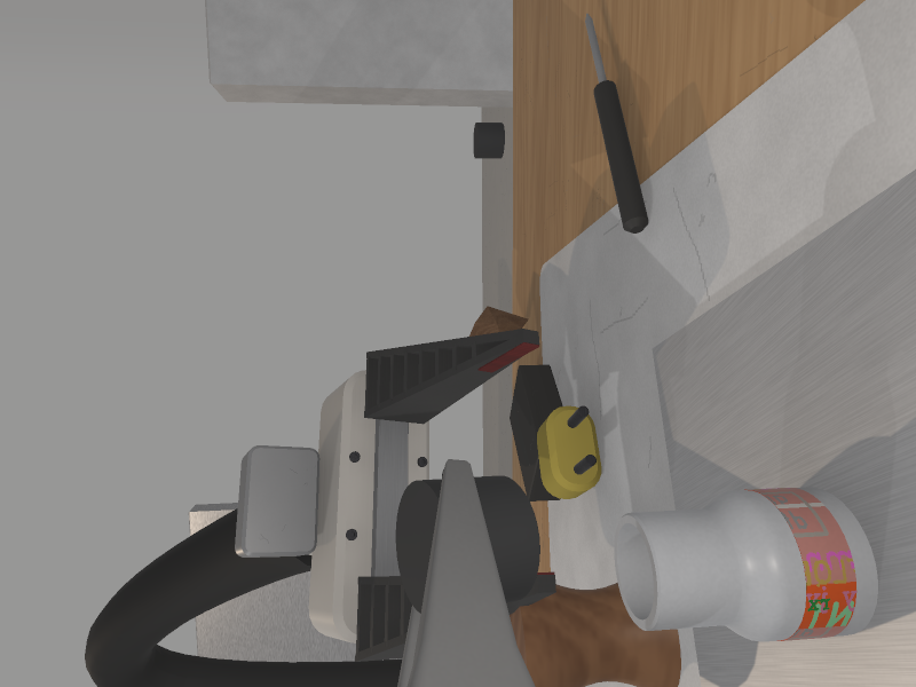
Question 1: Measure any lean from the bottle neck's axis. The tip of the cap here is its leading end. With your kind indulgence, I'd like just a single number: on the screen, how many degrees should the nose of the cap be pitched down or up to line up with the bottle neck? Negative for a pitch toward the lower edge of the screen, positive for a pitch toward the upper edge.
-3°

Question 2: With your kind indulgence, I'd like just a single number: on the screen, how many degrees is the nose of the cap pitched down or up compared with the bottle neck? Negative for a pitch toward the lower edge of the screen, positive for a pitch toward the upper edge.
+3°

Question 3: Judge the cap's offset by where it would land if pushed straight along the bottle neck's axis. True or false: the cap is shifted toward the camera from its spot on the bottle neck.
False

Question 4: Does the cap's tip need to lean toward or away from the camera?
It needs to lean toward the camera.

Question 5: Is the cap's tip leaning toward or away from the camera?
It's leaning away from the camera.

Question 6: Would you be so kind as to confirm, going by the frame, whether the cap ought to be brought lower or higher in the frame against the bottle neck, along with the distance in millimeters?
Lower, 7.5 mm

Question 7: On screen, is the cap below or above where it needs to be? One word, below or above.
above

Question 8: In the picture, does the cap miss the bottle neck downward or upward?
It misses upward in the picture.
